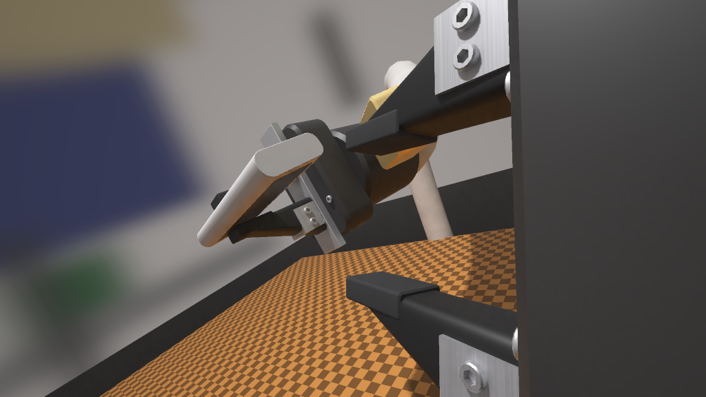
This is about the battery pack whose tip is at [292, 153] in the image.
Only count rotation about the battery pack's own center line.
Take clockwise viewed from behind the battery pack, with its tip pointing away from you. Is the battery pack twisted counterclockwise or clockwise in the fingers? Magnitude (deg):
Clockwise, 6 deg
